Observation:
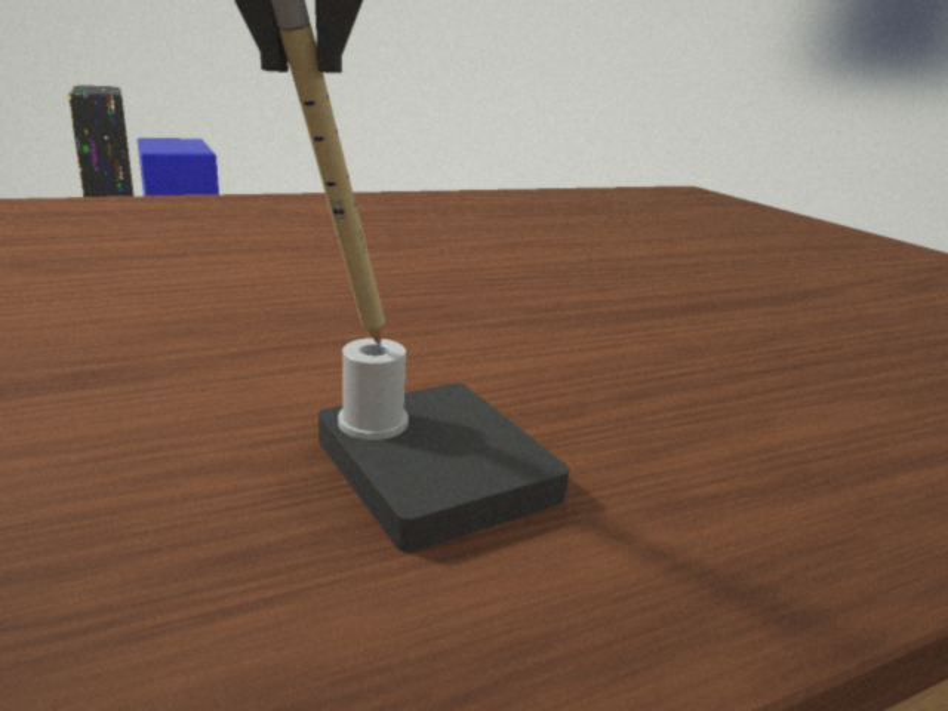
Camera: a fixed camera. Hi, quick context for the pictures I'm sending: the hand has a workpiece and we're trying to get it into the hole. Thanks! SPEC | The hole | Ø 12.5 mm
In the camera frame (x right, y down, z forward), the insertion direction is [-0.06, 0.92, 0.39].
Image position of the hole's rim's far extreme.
(374, 344)
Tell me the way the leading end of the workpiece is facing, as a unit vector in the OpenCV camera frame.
[0.12, 0.74, 0.66]
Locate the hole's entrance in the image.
(374, 349)
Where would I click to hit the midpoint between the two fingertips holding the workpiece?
(303, 71)
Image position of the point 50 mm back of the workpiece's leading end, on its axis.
(354, 249)
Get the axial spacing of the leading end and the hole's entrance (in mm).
1.6 mm
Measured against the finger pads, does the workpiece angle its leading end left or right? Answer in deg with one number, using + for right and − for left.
8
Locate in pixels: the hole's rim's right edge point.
(388, 350)
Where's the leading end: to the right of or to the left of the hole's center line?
right
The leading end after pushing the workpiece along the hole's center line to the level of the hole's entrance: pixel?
(379, 350)
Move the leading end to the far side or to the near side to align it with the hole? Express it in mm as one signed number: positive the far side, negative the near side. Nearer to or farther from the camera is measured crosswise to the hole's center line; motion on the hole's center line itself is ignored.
0.6
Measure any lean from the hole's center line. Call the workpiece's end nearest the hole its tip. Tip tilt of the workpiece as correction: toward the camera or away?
As correction, the tip should be tilted 18° toward the camera.
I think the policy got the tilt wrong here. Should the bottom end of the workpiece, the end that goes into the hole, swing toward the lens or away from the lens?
toward
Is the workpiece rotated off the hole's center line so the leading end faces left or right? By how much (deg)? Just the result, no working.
right, 12°
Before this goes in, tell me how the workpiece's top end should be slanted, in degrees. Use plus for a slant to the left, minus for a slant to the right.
-12°
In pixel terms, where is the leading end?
(379, 347)
